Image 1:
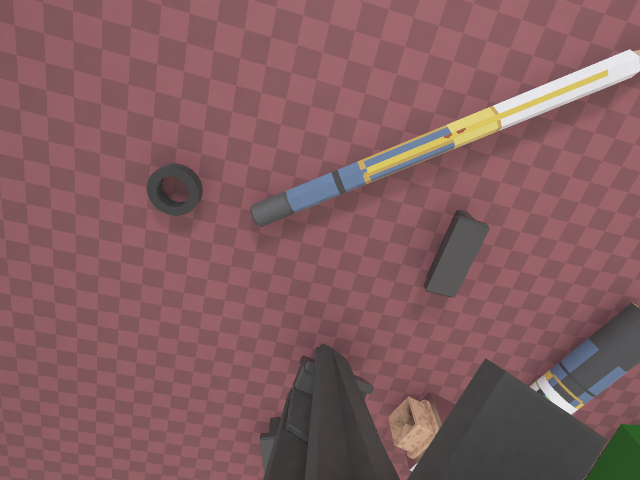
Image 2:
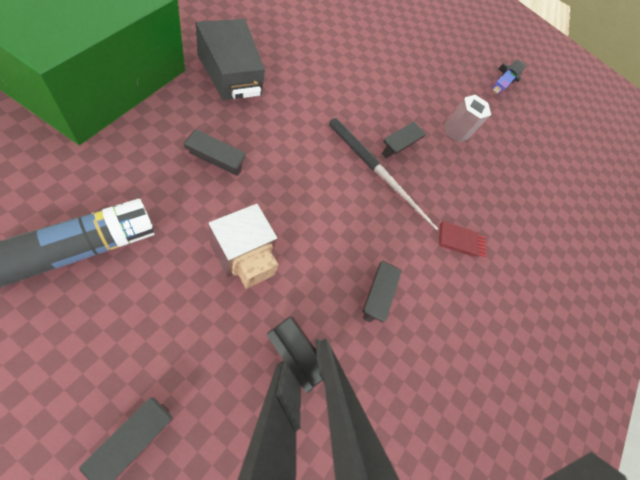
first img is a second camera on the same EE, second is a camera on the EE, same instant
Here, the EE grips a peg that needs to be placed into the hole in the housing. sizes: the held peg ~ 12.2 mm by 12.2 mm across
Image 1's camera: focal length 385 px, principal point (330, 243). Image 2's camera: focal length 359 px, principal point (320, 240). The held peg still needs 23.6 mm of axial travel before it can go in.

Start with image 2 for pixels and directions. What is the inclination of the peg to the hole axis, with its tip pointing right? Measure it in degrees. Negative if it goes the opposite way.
-6
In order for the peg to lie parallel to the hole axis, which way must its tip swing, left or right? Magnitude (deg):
6 deg right
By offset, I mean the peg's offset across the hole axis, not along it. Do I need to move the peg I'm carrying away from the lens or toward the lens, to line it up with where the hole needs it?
I need to move it away from the lens.
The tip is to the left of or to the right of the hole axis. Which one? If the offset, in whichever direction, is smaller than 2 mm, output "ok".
left
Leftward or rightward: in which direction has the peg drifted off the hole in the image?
Leftward
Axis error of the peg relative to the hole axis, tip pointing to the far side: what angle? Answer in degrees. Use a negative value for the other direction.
-1
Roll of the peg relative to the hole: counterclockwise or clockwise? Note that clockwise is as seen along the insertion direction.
counterclockwise
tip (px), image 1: (364, 396)
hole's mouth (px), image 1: (402, 420)
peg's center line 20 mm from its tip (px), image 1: (323, 380)
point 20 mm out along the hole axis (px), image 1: (366, 403)
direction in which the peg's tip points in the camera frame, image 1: [0.88, 0.41, 0.24]
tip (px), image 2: (280, 323)
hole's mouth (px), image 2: (261, 276)
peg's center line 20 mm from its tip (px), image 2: (305, 360)
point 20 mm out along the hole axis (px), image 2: (282, 313)
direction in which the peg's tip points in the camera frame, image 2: [-0.59, -0.78, 0.19]
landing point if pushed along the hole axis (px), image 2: (256, 279)
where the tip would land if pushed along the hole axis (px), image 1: (406, 416)
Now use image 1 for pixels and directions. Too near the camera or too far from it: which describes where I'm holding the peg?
Too near the camera.
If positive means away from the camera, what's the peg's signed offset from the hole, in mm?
-2.2 mm
